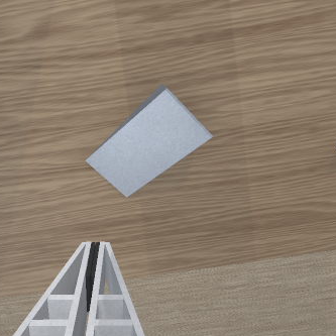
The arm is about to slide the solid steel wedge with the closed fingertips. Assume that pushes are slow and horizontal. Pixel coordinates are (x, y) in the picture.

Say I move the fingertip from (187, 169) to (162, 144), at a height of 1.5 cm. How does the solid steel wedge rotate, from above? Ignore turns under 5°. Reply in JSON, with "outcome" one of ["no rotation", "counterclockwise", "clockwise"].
{"outcome": "no rotation"}
